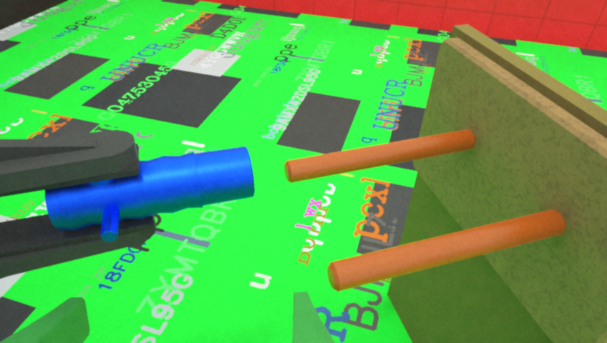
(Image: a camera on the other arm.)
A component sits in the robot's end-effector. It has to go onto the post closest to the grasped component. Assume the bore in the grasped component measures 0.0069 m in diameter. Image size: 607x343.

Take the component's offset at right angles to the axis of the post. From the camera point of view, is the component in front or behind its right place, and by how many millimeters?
In front, 2 mm

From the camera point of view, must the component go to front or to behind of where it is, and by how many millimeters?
To behind, 2 mm

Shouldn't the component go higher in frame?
No

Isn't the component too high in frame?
Yes
